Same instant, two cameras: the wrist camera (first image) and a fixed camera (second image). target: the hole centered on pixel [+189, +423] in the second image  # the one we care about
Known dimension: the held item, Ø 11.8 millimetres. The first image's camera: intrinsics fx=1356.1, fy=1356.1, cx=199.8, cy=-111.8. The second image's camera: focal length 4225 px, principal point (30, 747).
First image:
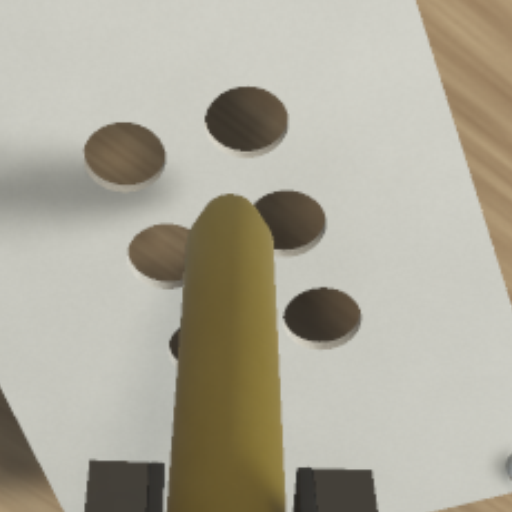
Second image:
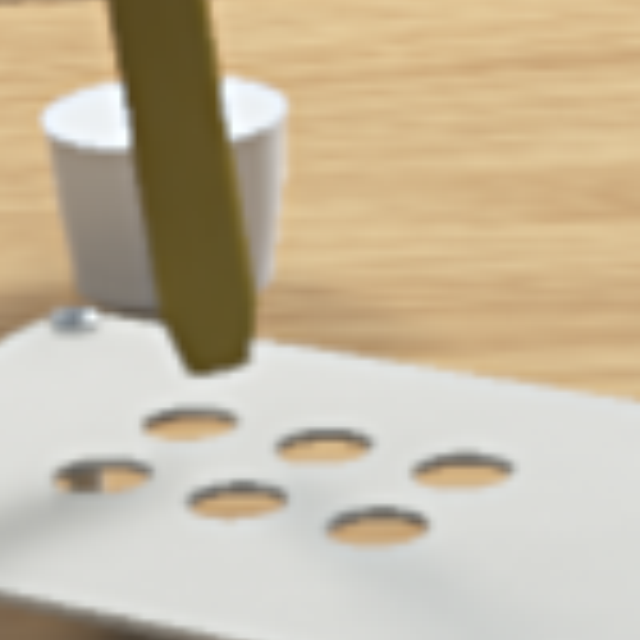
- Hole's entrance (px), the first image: (246, 122)
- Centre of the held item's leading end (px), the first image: (230, 220)
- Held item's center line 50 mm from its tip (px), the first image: (227, 455)
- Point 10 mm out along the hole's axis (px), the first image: (248, 162)
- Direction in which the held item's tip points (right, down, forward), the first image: [0.03, -0.25, 0.97]
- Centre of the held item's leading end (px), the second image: (218, 367)
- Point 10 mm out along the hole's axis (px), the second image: (184, 344)
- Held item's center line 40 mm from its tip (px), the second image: (161, 28)
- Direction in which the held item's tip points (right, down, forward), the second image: [0.17, 0.93, 0.31]
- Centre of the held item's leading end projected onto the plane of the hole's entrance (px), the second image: (222, 448)
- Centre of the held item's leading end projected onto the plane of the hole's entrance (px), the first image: (229, 177)

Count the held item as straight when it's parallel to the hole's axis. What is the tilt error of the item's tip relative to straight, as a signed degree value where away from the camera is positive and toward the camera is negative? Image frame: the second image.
-6°

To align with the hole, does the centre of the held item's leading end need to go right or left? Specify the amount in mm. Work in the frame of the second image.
Left, 3.7 mm

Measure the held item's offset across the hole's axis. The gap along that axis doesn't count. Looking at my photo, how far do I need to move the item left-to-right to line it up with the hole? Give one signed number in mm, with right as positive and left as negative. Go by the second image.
-3.7 mm

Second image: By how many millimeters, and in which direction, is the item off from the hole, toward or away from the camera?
9.1 mm toward the camera

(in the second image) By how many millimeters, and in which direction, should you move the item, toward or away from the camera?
9.1 mm away from the camera

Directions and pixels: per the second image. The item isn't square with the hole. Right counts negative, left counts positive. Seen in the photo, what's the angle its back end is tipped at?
6°

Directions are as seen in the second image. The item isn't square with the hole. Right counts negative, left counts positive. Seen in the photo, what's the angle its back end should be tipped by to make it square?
-6°
